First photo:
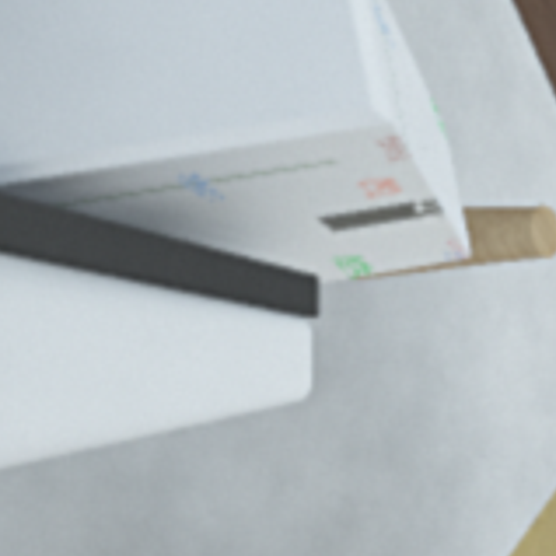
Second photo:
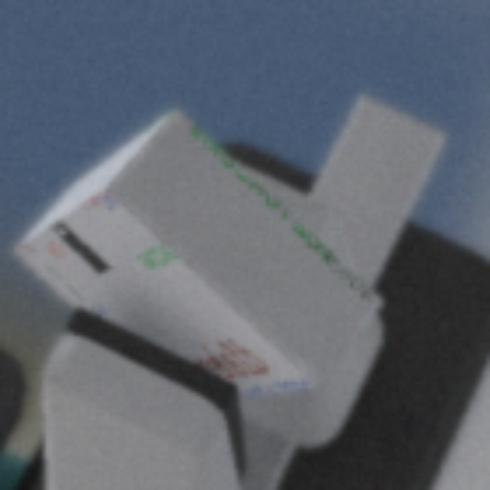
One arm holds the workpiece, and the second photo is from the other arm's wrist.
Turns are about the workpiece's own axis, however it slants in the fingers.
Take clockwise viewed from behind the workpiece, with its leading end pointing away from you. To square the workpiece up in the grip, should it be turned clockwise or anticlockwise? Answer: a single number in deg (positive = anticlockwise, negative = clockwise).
-12
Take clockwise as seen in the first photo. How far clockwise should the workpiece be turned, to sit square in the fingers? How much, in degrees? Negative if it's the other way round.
12
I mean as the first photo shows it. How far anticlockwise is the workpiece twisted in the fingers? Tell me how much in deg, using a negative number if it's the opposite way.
12
